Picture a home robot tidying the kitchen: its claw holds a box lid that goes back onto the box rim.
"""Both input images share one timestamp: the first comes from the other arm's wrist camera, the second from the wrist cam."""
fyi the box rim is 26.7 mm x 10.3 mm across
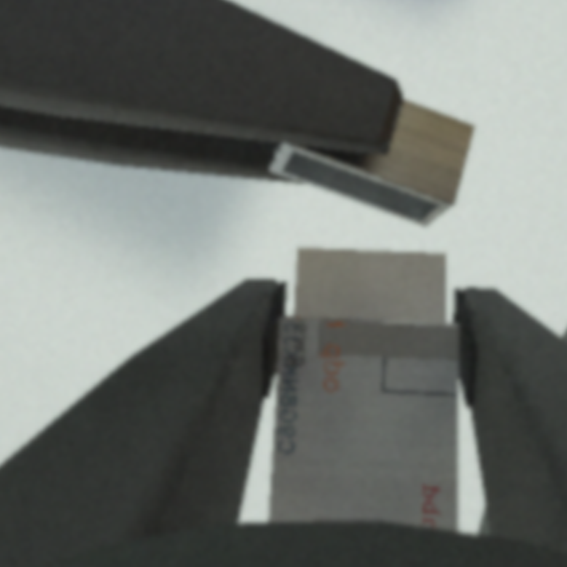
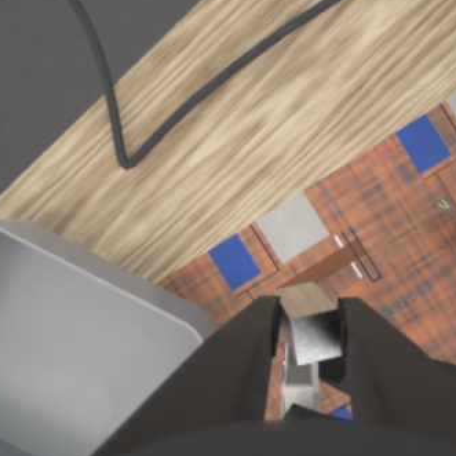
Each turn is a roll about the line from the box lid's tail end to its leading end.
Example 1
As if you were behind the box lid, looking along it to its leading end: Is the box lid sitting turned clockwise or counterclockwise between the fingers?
counterclockwise
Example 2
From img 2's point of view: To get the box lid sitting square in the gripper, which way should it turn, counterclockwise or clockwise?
clockwise
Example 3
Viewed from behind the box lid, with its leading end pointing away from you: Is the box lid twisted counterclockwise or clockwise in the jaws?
counterclockwise
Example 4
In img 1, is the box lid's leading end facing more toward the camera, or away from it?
toward
